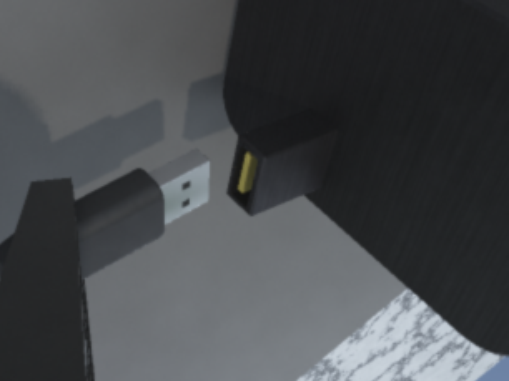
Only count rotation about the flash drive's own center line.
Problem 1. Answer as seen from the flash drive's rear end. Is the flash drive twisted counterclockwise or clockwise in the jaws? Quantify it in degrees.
Clockwise, 17 degrees
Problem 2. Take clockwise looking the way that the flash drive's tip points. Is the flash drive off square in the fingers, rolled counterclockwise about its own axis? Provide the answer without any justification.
No
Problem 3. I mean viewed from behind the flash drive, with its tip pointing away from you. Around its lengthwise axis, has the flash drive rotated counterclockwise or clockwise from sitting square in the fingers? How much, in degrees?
Clockwise, 17 degrees
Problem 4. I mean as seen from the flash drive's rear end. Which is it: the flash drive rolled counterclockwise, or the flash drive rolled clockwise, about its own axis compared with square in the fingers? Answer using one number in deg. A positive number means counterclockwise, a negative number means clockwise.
-17
